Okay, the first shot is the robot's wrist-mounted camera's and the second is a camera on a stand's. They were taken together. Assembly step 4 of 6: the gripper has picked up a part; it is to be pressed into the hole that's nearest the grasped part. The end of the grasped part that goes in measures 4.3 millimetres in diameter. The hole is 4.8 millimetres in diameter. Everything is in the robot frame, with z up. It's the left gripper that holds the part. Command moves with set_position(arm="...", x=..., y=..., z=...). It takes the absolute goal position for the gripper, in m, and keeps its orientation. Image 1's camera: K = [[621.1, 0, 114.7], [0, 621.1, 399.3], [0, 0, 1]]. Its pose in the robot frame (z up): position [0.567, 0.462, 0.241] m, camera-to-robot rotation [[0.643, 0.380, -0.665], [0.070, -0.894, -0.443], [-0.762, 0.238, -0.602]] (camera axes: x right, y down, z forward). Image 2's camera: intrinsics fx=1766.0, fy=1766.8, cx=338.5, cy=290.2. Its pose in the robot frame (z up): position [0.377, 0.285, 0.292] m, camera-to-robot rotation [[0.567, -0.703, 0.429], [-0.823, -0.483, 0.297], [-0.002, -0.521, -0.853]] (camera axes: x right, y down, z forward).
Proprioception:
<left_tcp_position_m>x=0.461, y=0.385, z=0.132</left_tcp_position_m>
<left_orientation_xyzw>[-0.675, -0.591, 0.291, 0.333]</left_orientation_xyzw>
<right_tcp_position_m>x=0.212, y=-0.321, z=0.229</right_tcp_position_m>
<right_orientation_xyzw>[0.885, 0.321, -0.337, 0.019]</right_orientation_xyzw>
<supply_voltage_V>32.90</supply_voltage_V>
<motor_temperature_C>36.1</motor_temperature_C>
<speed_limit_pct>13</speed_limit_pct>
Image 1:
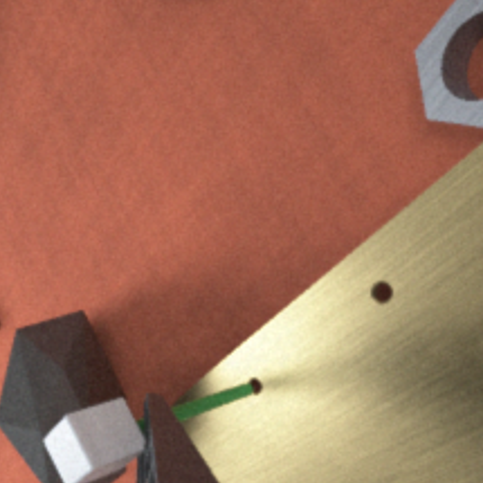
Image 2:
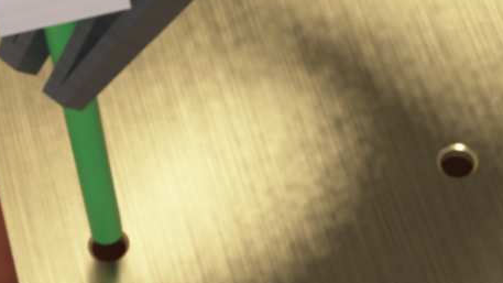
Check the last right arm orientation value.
[0.885, 0.321, -0.337, 0.019]
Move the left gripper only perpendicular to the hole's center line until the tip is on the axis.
set_position(arm="left", x=0.461, y=0.385, z=0.132)
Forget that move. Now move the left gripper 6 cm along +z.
set_position(arm="left", x=0.461, y=0.385, z=0.192)
